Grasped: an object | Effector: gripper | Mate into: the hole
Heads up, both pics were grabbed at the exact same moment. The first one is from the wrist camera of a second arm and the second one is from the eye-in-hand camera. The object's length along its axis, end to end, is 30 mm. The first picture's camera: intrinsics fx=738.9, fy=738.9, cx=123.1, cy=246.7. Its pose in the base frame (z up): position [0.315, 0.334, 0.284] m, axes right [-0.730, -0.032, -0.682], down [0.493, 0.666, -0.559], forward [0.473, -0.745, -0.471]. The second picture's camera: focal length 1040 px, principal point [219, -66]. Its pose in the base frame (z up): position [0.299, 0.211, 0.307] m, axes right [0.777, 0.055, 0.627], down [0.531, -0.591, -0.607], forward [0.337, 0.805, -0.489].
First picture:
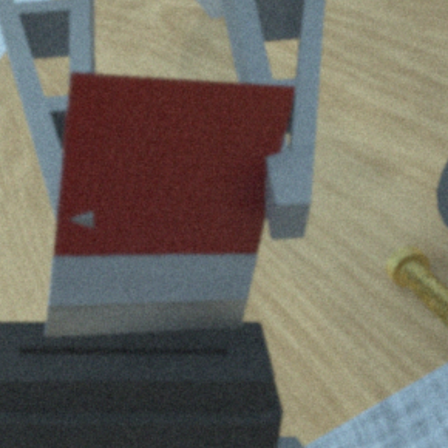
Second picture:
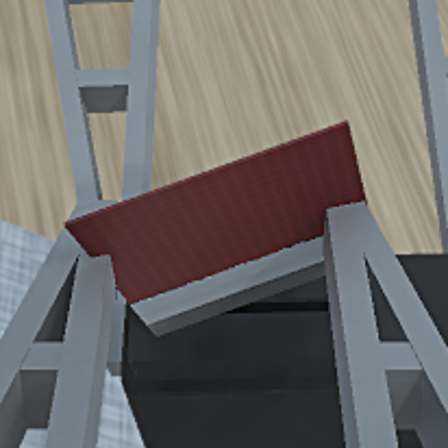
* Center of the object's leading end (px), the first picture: [147, 330]
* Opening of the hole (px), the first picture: [123, 349]
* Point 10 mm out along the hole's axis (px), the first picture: [123, 281]
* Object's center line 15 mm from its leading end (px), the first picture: [166, 213]
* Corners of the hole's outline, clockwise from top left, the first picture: [20, 346], [226, 346], [227, 352], [19, 352]
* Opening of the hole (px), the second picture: [295, 305]
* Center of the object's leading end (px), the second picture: [267, 293]
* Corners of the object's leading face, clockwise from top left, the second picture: [159, 330], [373, 252], [375, 257], [160, 335]
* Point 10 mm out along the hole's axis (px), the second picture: [292, 260]
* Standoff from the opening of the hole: 2.9 mm
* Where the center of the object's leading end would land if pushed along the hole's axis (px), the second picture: [268, 306]
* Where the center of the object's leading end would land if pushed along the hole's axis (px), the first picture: [146, 349]

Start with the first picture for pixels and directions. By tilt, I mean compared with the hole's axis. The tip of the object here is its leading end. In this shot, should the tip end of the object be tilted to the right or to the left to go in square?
It should be tilted to the right.

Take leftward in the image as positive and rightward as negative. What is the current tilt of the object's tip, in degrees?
7°

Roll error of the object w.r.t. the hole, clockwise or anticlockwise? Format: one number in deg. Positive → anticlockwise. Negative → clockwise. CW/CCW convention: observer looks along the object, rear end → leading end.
+16

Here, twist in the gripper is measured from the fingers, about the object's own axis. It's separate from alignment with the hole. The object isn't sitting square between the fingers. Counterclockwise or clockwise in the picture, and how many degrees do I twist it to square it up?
Clockwise, 16°

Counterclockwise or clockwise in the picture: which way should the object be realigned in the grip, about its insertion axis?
clockwise

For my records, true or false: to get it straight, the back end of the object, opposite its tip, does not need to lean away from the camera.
True

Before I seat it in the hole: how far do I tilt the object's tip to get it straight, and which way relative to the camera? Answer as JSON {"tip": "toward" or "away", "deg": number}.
{"tip": "away", "deg": 7}

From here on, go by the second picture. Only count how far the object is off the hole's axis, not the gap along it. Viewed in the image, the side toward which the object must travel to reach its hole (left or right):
Right

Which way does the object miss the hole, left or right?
left
